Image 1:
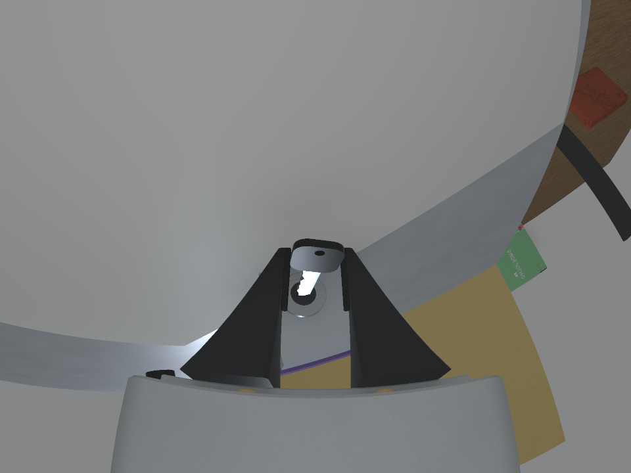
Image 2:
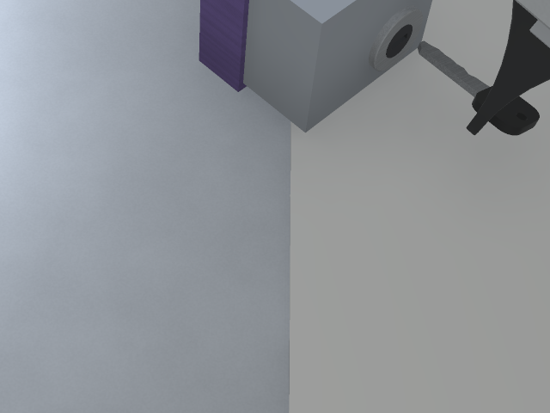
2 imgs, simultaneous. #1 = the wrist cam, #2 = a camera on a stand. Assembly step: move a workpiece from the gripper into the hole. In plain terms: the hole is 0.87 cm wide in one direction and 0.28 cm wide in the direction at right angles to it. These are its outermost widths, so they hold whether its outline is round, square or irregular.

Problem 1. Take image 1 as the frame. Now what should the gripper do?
Swing the workpiece's rear end 2.2° left, pivoting on its tip. Twist it 18.9° counterclockwise, as seen from its rear end. Move the workpiece 1 mm right and 3 mm away from the camera. Then guide it straight in.
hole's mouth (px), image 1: x=303, y=293
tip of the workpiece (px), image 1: x=301, y=293
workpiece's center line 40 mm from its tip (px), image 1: x=316, y=256
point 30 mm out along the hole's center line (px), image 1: x=311, y=269
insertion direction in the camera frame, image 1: [-0.16, 0.54, 0.83]
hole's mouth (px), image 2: x=399, y=41
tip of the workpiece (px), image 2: x=420, y=44
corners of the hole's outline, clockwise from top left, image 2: x=392, y=44, x=407, y=32, x=406, y=38, x=390, y=50
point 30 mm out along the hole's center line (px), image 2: x=464, y=88
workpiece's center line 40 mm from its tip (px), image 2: x=507, y=110
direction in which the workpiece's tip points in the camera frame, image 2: [-0.68, -0.62, 0.39]
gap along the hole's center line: 7 mm
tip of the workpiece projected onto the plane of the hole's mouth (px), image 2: x=405, y=33
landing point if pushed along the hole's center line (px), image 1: x=299, y=298
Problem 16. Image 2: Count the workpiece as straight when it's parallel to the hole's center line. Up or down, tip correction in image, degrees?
Down 1.8°
